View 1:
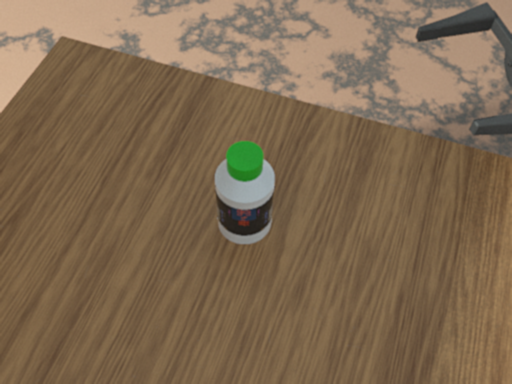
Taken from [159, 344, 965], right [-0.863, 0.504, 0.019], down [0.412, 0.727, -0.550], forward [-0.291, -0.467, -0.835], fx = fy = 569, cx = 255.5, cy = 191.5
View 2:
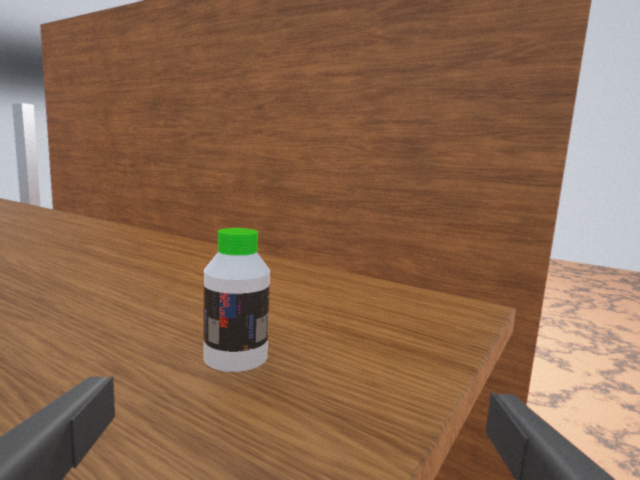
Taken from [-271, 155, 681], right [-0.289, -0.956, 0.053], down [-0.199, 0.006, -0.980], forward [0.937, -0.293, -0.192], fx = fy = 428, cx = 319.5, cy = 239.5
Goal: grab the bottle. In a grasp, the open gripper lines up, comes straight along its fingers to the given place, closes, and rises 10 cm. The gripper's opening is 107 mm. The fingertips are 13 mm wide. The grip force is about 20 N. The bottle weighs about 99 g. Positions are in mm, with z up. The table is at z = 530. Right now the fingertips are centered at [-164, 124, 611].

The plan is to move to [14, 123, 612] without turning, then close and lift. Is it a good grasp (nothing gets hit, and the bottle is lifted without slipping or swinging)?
No

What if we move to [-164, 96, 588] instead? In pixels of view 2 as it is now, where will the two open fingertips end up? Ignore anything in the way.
[215, 454] and [552, 467]

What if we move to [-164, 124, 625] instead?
[112, 350] and [494, 366]

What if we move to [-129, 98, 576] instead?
[205, 421] and [474, 432]

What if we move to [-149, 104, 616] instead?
[189, 352] and [510, 366]

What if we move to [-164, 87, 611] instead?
[246, 382] and [586, 396]

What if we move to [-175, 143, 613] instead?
[24, 422] and [453, 439]

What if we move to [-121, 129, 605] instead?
[120, 351] and [401, 363]
